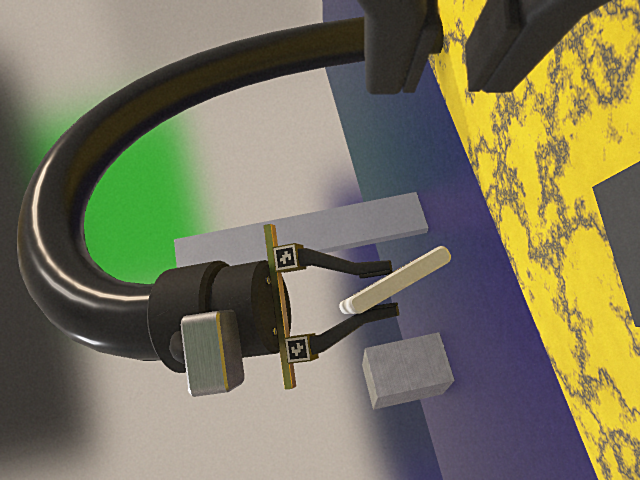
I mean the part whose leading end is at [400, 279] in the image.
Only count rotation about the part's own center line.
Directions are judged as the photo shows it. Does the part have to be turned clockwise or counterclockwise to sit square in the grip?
clockwise

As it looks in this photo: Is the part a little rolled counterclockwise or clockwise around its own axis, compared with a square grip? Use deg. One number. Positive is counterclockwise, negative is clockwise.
22

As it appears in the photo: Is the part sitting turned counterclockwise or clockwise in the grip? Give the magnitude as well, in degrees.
counterclockwise, 22°

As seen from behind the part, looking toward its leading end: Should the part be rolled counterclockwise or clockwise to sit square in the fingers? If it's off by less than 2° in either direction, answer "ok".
counterclockwise
